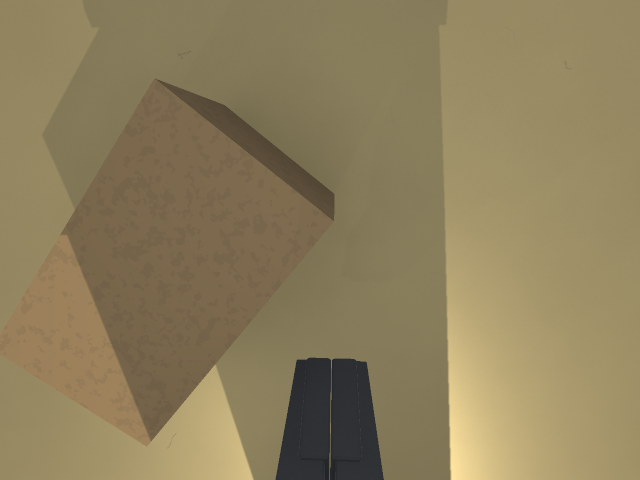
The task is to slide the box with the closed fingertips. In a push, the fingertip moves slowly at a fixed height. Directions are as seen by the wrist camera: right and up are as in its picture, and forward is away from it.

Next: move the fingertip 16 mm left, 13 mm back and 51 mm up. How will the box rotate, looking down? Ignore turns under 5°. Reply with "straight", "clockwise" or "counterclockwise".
counterclockwise
